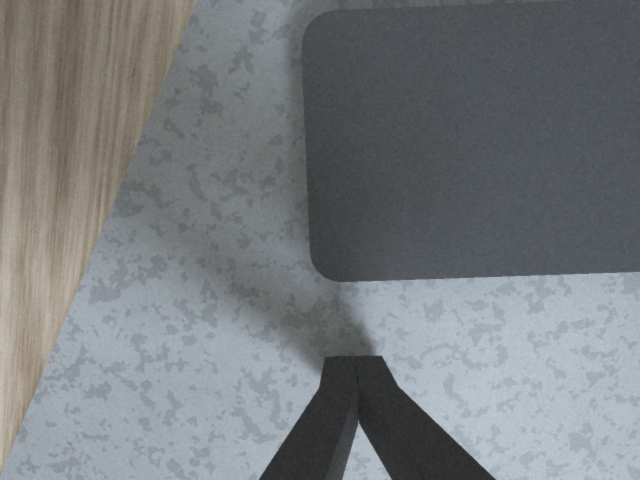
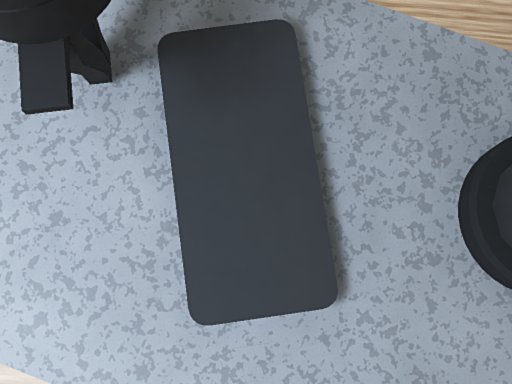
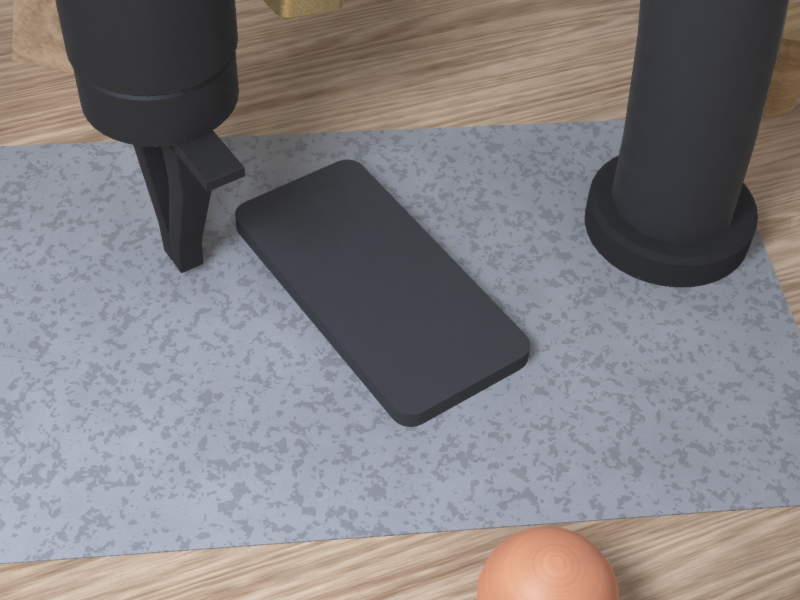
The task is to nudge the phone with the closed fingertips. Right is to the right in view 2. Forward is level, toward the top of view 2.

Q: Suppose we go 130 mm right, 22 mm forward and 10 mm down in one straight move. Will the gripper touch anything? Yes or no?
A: Yes
